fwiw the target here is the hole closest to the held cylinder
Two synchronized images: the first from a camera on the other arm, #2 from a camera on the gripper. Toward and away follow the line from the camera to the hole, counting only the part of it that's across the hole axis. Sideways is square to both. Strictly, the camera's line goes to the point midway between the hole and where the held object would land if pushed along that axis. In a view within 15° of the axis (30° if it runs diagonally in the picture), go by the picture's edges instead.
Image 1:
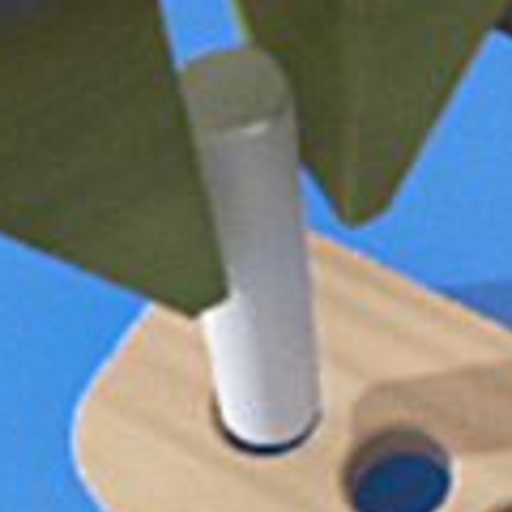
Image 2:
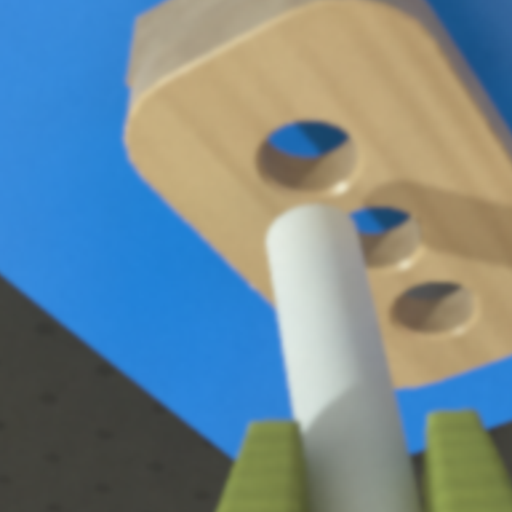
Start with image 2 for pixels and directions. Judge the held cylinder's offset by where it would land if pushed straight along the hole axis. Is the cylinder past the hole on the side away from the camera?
Yes
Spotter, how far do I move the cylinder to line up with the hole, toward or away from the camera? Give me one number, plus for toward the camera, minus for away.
+4 mm
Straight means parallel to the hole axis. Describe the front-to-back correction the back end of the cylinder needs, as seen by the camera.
Leaning away from the camera
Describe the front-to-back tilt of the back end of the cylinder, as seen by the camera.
Leaning toward the camera
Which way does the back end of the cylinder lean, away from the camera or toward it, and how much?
Toward the camera, 3 degrees.
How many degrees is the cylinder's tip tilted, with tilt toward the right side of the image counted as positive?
-7°
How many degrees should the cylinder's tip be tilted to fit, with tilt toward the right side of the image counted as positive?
7°
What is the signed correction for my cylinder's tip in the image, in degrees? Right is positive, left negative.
7°
